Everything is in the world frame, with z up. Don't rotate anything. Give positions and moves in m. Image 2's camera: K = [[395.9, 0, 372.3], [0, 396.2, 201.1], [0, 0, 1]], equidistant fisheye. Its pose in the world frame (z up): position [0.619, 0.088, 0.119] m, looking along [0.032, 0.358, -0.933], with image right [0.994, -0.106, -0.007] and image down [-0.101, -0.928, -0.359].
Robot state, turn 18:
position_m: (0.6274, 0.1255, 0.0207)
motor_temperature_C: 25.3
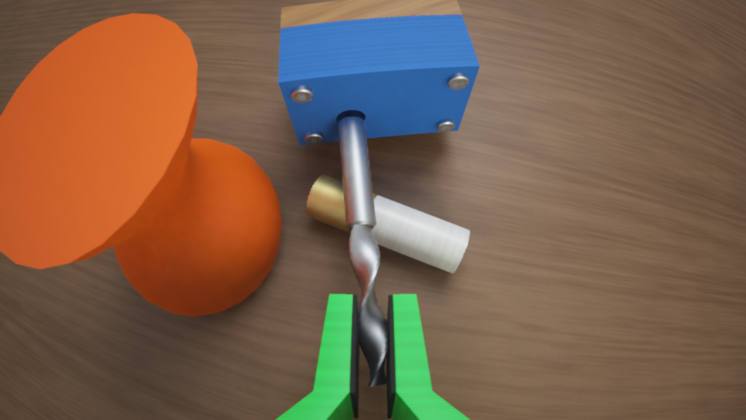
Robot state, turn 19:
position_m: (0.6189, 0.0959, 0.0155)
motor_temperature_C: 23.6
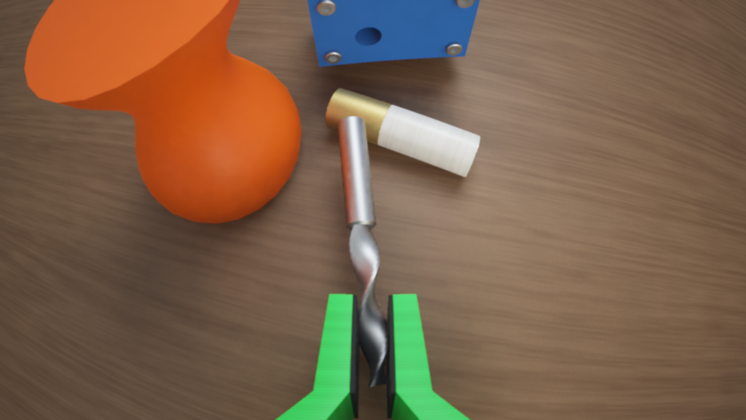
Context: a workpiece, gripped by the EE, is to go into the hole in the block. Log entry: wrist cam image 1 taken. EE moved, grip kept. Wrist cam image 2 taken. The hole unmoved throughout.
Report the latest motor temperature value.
23.6 C
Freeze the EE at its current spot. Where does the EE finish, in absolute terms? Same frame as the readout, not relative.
(0.6189, 0.0959, 0.0155)
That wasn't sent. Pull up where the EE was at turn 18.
(0.6274, 0.1255, 0.0207)
